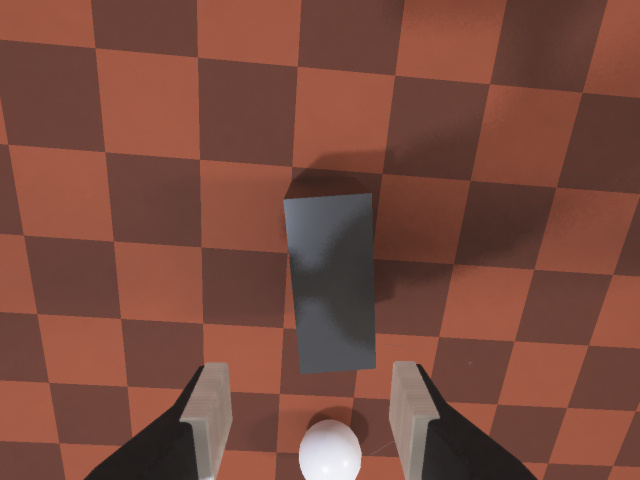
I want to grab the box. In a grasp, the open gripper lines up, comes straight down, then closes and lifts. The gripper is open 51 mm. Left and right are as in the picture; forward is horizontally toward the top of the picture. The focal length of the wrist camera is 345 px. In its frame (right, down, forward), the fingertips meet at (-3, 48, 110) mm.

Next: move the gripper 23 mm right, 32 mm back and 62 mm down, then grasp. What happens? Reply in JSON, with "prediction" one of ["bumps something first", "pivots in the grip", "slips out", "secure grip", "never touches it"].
{"prediction": "bumps something first"}
